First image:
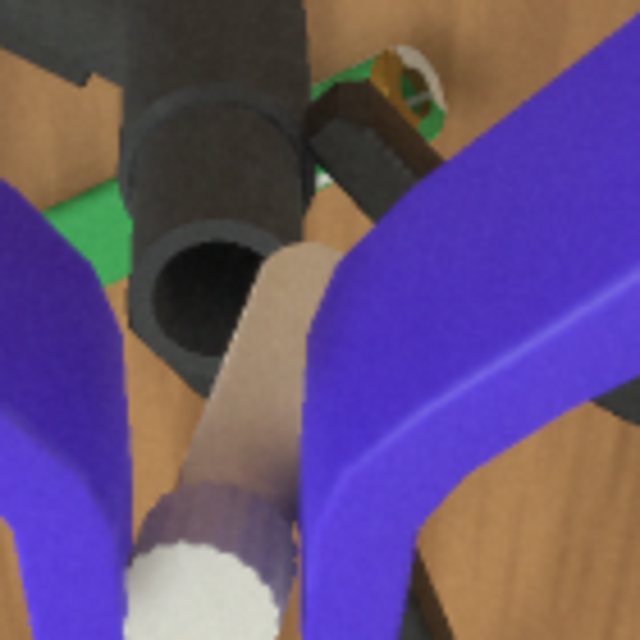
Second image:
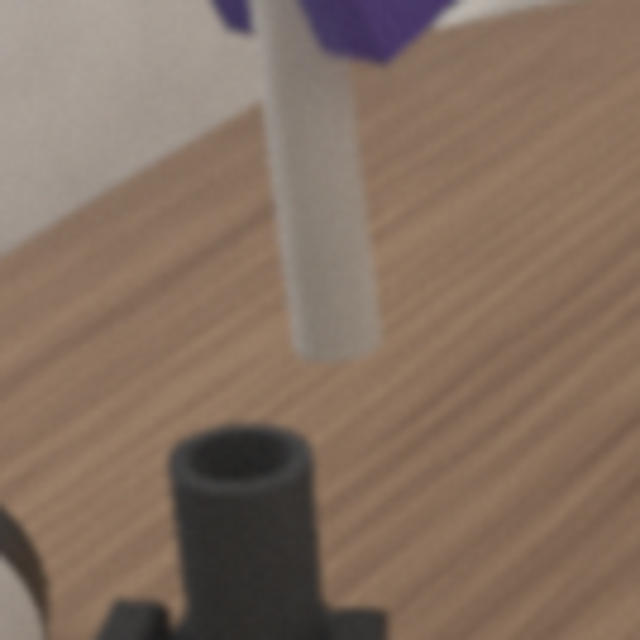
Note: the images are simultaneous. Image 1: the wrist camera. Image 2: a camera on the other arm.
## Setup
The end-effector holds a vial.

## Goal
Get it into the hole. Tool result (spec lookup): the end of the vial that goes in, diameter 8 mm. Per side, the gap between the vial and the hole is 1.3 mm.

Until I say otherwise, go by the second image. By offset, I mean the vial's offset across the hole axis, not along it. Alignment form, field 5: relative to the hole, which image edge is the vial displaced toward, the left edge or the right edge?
Right edge
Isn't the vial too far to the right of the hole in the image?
Yes
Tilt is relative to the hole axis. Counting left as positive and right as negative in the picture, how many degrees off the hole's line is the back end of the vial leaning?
4.3°
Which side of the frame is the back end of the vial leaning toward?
Left
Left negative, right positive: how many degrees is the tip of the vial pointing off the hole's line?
4.3°
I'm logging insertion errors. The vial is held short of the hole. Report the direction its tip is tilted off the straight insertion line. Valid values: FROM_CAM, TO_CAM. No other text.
TO_CAM
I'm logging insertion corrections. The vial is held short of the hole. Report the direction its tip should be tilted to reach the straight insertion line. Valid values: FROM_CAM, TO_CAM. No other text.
FROM_CAM
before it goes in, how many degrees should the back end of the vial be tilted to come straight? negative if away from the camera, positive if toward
+11.0°
